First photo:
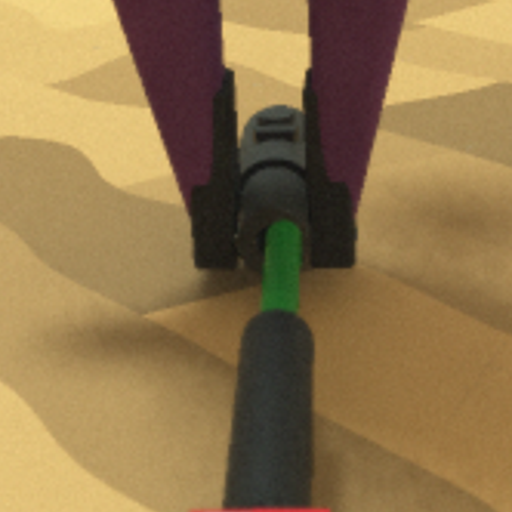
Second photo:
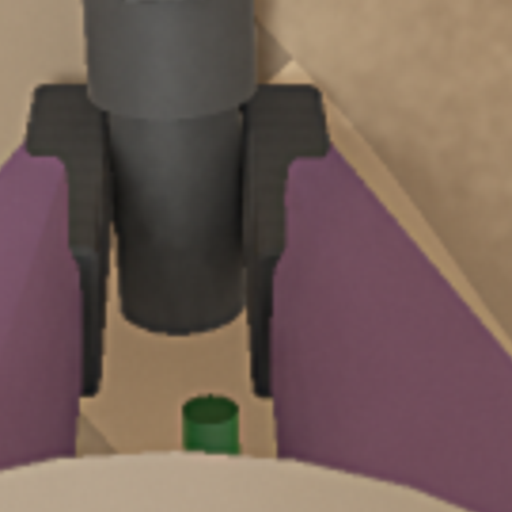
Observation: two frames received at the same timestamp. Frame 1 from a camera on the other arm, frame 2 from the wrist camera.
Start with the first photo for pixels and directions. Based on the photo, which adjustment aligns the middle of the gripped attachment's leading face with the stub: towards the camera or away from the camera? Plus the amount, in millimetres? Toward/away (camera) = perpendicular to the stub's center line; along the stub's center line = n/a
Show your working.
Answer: The first photo: leading end at [272, 242], stub at [283, 236]
The second photo: leading end at [182, 306], stub at [209, 409]
Let g be the gap along the axis, d the offset away from the first photo's camera, and s the offset to the right in the first photo
s ≈ -1.7 mm
In the first photo it looks -1.0 mm out along the axis: 0.33 g - 0.94 d - 0.01 s = -1.0
In the second photo it looks 9.4 mm out along the axis: 0.86 g + 0.51 d + 0.05 s = 9.4
Solving: g = 8.6 mm, d = 4.1 mm
Answer: 4.1 mm towards
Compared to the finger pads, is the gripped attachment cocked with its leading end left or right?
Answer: Right
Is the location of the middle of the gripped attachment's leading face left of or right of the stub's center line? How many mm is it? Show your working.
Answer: Leading end at [272, 242], stub at [283, 236]
Gap along the axis ≈ 8.6 mm
Pushed straight on, it lands at [271, 260]
Its miss has a component of 10.8 px left
Scale that way ≈ 6.41 px/mm
Offset = 10.8 / 6.41 = 1.7 mm
Answer: 1.7 mm left
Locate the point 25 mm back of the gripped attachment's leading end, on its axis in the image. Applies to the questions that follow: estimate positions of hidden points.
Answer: [276, 193]
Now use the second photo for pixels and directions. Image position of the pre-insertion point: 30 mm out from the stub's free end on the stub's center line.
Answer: [197, 104]
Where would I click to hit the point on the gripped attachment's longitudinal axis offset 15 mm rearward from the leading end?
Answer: [175, 156]
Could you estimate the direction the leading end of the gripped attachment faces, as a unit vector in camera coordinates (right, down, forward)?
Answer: [0.05, 0.95, 0.31]
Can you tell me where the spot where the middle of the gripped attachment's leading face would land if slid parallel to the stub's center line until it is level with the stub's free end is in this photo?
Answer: [186, 388]
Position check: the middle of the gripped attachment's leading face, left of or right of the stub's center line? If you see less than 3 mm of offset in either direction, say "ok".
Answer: ok
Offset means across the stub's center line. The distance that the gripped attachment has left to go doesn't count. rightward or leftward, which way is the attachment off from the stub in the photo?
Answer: leftward
